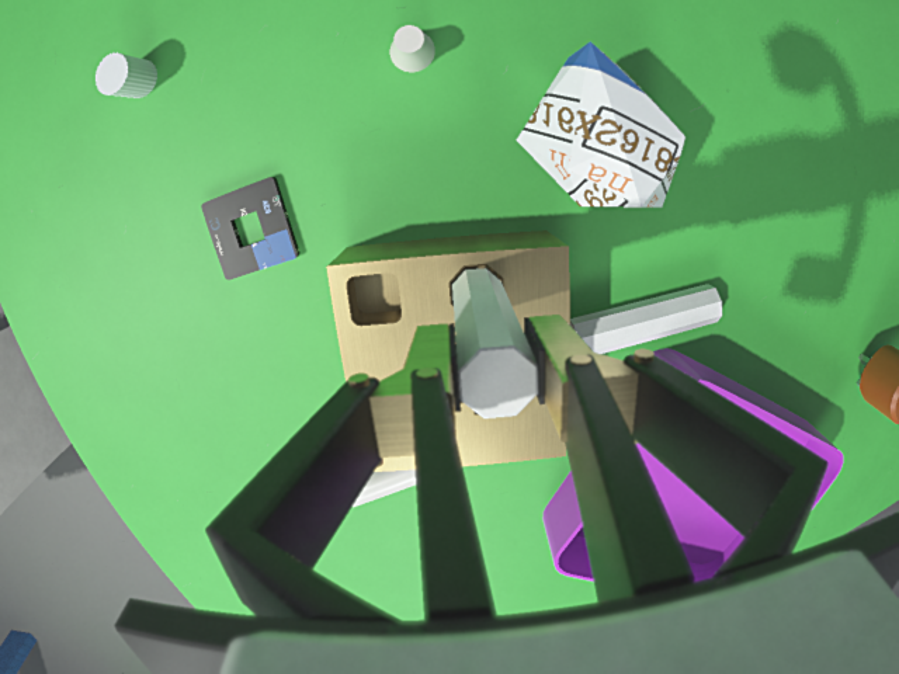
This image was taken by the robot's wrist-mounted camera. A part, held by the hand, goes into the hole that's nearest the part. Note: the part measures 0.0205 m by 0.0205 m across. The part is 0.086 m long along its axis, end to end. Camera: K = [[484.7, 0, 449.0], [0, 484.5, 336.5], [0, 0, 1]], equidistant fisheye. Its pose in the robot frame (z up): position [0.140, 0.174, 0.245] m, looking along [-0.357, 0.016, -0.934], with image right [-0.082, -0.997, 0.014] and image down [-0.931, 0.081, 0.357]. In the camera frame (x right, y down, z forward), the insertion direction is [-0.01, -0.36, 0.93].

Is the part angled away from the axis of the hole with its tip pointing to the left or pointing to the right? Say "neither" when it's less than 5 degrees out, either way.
neither
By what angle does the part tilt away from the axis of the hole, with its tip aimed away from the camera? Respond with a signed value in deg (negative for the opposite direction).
-0.2
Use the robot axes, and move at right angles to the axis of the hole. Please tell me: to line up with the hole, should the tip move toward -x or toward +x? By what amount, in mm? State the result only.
+x, 0.1 mm
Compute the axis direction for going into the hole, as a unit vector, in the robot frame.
[0.00, 0.00, -1.00]
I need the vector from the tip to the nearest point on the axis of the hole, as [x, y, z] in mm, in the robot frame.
[0.1, 0.0, 0.0]
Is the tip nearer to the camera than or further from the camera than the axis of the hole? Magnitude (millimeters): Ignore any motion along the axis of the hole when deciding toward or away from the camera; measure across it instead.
Further, 0.1 mm
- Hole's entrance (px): (476, 291)
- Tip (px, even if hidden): (477, 292)
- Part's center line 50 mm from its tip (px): (487, 334)
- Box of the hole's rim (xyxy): [451, 266, 502, 315]
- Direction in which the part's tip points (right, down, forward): [-0.01, -0.36, 0.93]
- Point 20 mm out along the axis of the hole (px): (480, 305)
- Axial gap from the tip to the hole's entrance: 1.5 mm
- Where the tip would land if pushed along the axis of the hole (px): (476, 291)
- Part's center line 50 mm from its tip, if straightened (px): (487, 333)
